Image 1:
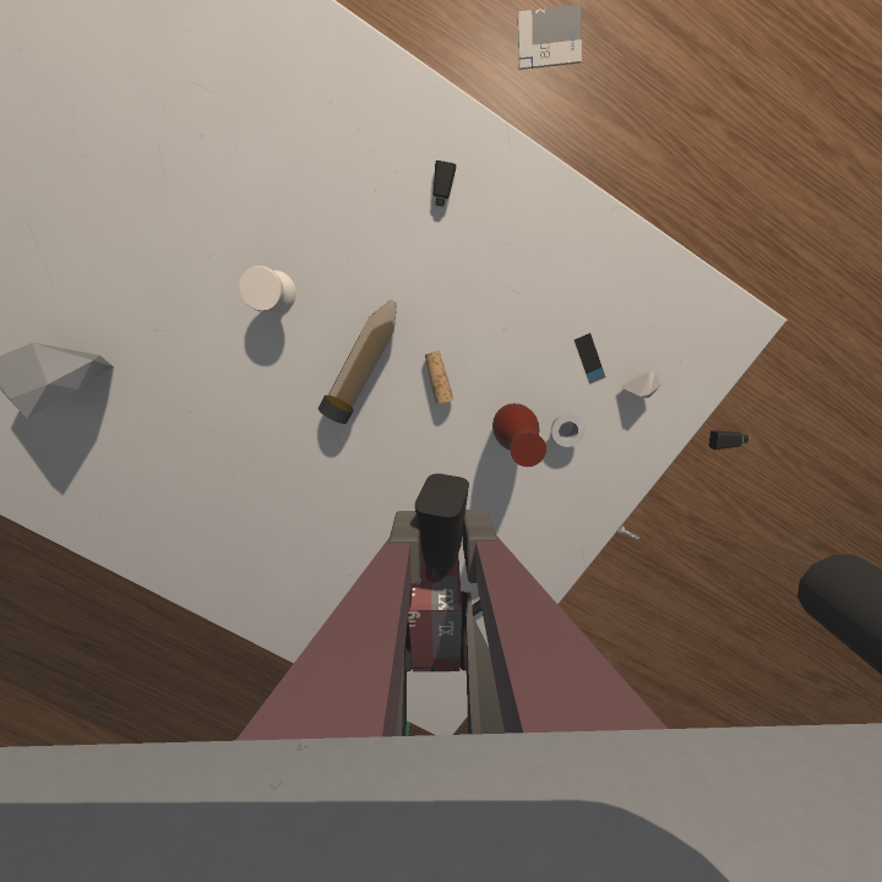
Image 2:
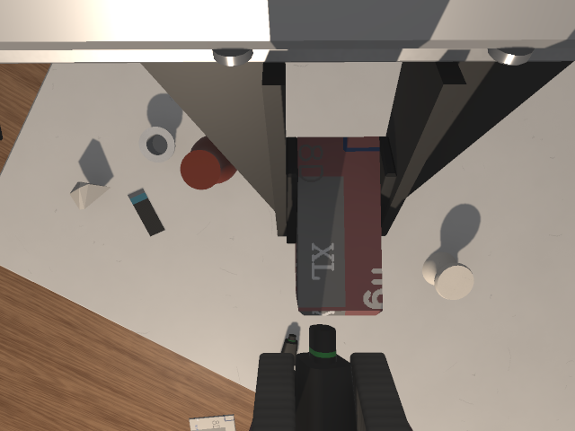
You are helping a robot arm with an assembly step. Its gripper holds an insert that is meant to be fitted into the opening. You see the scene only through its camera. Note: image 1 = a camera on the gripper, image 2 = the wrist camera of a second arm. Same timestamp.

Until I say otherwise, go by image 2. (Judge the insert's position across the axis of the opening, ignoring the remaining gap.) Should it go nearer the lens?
No
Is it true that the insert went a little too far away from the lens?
No
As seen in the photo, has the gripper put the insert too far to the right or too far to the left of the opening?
It has put it too far to the left.
